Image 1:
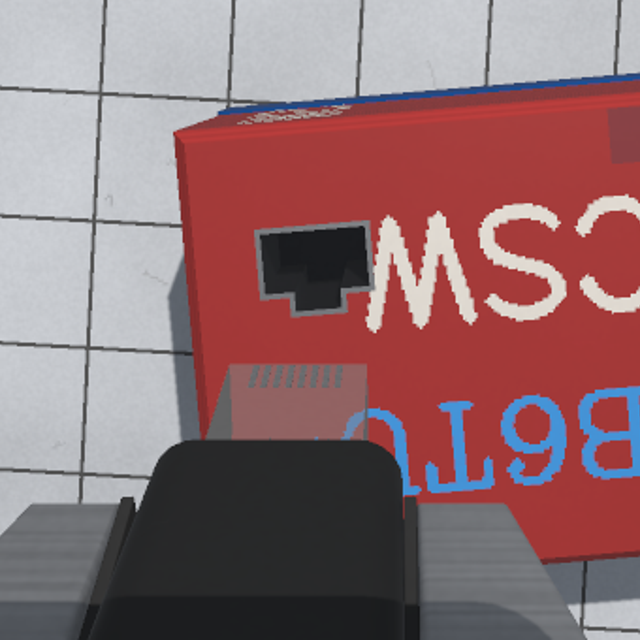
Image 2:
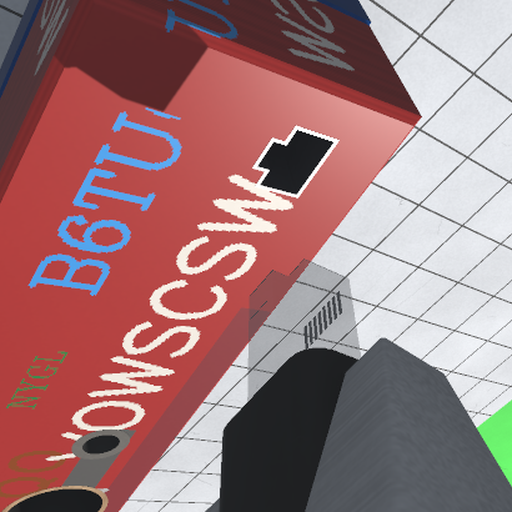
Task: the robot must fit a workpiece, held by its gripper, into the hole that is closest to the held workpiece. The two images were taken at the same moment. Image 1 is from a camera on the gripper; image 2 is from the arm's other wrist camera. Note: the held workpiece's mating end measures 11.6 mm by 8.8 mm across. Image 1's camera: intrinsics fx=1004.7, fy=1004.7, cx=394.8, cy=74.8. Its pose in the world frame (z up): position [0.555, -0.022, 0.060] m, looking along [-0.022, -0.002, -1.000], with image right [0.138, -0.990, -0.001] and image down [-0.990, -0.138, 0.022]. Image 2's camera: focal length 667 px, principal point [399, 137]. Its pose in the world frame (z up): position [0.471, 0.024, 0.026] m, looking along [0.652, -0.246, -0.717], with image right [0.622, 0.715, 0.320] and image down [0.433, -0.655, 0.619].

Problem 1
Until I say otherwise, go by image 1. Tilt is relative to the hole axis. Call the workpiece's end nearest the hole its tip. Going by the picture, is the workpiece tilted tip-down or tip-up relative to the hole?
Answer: tip-up
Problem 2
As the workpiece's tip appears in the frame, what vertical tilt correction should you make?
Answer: Tip tilted down
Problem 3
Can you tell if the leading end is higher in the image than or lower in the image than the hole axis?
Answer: lower
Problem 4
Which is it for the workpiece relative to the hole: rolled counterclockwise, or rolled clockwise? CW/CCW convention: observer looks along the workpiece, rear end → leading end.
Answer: clockwise
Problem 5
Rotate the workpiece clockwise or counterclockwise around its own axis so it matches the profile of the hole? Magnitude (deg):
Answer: counterclockwise, 5 degrees
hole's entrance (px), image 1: [314, 260]
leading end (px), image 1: [299, 397]
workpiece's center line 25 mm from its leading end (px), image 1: [261, 615]
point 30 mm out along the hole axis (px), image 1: [285, 335]
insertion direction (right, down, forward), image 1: [0.00, -0.02, 1.00]
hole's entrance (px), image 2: [296, 163]
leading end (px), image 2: [299, 297]
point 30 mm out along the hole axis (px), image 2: [347, 318]
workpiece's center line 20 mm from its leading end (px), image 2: [309, 448]
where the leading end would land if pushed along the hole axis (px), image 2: [260, 155]
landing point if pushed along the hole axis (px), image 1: [323, 314]
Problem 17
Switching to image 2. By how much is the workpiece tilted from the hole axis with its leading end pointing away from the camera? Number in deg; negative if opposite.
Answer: 8
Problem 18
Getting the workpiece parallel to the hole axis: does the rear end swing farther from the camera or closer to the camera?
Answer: farther
